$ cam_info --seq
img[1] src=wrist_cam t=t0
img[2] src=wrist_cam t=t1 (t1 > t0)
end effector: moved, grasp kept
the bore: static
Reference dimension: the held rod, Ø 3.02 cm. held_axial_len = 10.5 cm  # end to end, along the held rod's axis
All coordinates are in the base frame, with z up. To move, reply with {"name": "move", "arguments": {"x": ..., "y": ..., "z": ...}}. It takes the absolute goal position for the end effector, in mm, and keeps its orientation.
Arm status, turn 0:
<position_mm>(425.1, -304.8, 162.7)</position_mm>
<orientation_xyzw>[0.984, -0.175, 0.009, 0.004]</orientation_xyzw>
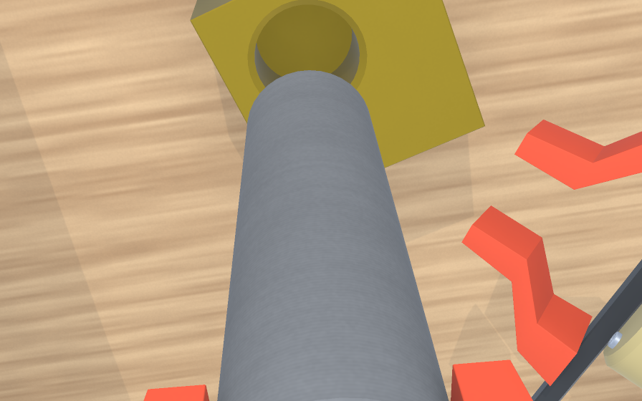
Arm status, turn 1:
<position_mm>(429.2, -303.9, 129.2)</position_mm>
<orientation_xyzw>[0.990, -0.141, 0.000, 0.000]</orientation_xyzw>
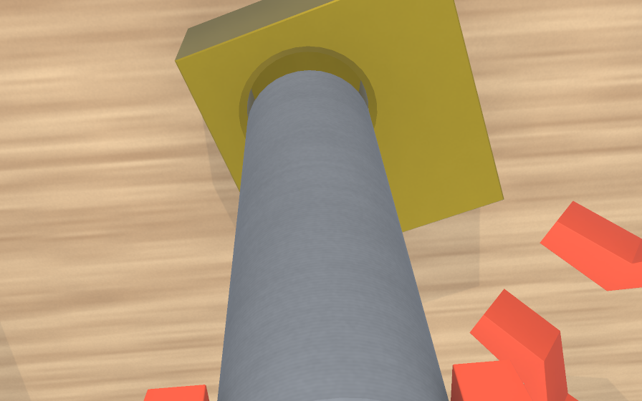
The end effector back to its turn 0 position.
{"name": "move", "arguments": {"x": 425.1, "y": -304.8, "z": 162.7}}
